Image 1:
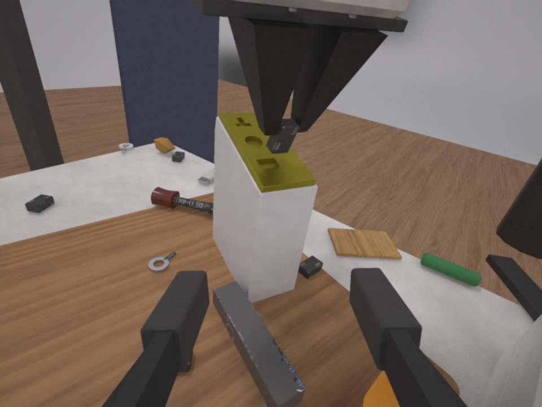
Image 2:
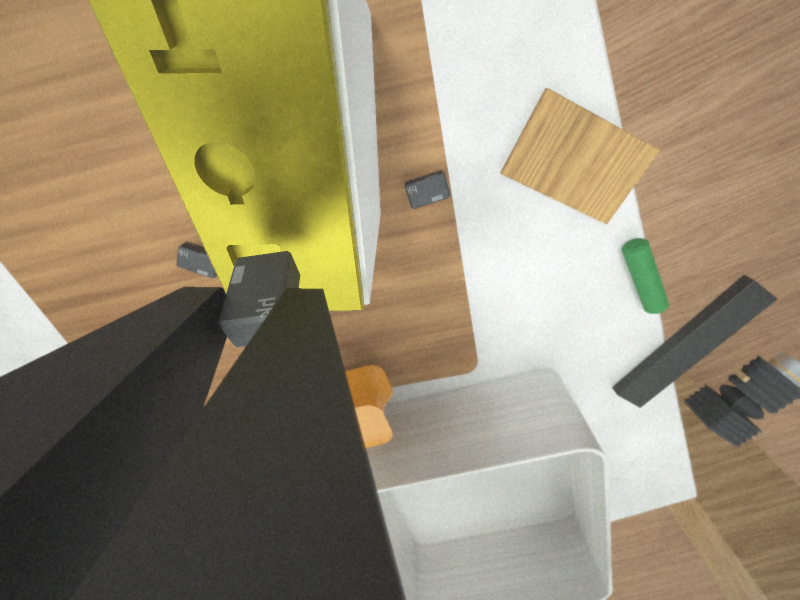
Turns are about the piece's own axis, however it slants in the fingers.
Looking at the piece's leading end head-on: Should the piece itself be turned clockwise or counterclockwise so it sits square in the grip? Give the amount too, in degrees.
counterclockwise, 5 degrees

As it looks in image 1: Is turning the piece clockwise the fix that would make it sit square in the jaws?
yes

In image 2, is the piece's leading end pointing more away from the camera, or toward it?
away

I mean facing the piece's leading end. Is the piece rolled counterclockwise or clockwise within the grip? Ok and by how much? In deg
clockwise, 5 degrees

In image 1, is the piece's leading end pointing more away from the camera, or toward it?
away
